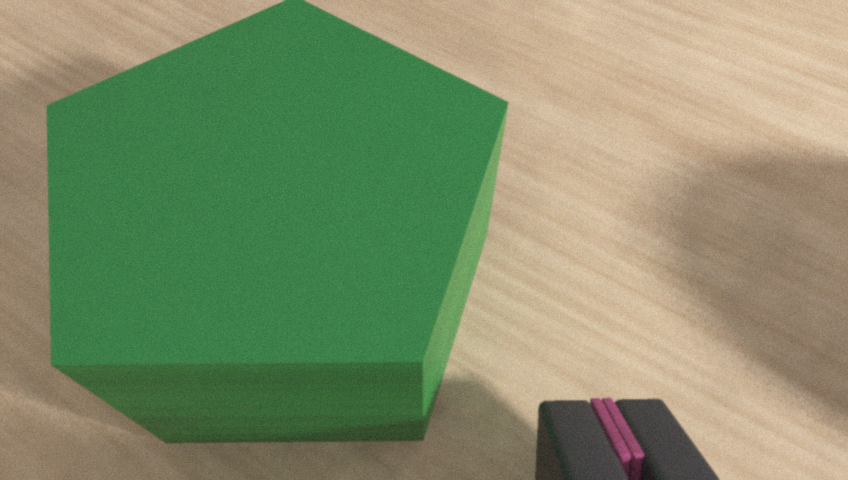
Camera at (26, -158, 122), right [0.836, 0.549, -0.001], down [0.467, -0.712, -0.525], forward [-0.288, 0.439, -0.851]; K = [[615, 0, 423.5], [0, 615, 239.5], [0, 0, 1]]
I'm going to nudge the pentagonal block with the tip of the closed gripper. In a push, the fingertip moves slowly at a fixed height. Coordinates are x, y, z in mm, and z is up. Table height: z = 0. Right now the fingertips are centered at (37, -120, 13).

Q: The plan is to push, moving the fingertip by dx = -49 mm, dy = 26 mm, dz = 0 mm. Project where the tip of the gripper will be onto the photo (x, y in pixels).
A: (435, 212)

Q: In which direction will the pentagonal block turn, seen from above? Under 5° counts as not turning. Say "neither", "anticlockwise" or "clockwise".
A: anticlockwise
